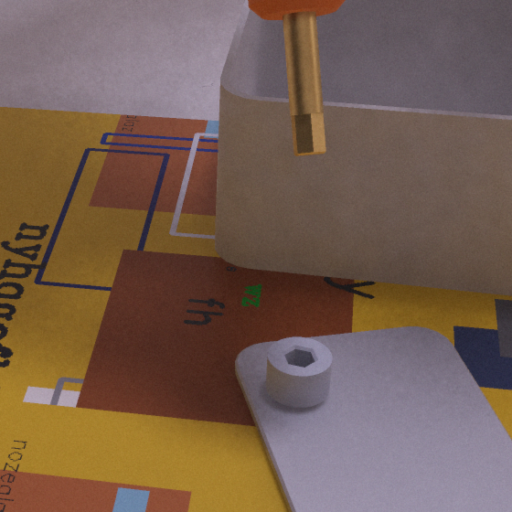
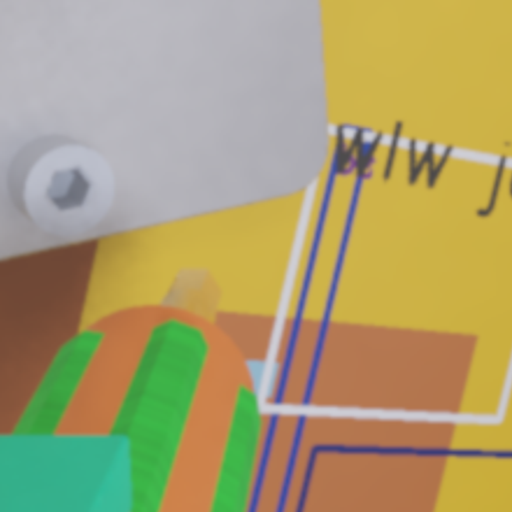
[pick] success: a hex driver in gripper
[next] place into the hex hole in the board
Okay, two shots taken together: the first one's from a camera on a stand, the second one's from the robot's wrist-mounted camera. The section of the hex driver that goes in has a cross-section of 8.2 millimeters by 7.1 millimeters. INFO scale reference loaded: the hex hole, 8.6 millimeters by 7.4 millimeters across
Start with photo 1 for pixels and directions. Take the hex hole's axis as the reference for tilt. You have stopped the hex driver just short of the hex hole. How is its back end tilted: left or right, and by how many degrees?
Left, 9°
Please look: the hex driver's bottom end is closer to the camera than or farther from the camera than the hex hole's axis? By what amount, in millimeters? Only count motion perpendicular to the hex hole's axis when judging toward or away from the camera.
2.2 mm farther
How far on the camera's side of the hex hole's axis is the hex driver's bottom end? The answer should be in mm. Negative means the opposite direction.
-2.2
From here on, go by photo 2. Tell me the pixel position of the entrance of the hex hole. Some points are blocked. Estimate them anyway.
(70, 190)
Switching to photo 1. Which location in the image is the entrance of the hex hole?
(299, 356)
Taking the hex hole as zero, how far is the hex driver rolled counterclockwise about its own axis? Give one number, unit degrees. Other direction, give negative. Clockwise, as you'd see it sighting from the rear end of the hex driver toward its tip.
-3
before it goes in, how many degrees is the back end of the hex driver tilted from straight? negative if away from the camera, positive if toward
-31°
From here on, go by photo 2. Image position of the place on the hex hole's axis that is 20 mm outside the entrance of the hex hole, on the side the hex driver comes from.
(109, 216)
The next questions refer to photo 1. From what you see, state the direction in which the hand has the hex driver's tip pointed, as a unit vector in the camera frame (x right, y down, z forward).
[0.08, 1.00, 0.04]
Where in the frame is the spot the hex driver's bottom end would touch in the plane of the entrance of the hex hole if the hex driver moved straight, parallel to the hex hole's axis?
(294, 350)
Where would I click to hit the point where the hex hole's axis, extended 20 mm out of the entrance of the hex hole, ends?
(304, 296)
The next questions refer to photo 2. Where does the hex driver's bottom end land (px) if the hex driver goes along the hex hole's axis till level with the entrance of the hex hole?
(57, 197)
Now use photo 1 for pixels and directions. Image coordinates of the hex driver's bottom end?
(310, 154)
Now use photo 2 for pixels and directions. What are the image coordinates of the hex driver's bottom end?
(195, 290)
